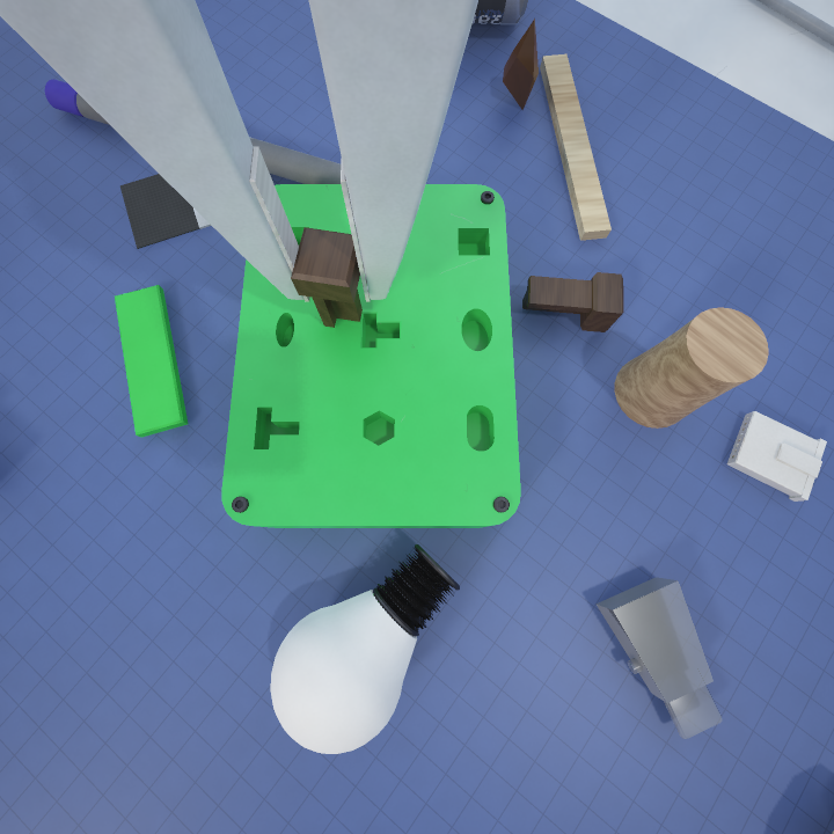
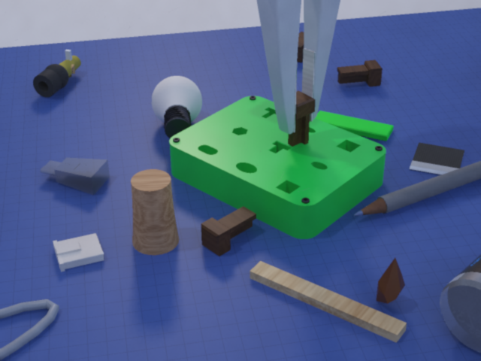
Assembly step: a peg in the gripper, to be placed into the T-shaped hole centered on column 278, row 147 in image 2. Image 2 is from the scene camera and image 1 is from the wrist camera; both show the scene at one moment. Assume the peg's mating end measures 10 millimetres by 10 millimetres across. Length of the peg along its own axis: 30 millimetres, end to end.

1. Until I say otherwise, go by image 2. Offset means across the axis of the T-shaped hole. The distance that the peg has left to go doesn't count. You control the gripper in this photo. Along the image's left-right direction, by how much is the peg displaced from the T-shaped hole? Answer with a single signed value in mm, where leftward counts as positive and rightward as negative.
-10.5 mm
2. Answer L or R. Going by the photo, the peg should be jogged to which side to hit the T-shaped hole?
L
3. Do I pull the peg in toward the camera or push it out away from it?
Pull it in toward the camera, 5.5 mm.
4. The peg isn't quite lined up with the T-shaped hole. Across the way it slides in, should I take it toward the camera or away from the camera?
toward
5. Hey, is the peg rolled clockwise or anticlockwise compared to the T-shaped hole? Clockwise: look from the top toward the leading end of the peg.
clockwise
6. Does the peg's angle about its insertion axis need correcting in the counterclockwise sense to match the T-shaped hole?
Yes.
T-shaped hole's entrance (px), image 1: (380, 329)
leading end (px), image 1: (344, 314)
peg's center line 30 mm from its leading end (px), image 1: (325, 254)
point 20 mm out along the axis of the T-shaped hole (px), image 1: (375, 295)
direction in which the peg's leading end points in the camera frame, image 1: [0.00, 0.25, 0.97]
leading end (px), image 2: (296, 143)
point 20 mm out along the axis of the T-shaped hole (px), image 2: (278, 117)
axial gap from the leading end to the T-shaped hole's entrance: 0.1 mm
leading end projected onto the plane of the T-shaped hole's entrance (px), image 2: (296, 143)
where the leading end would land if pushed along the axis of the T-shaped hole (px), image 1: (344, 314)
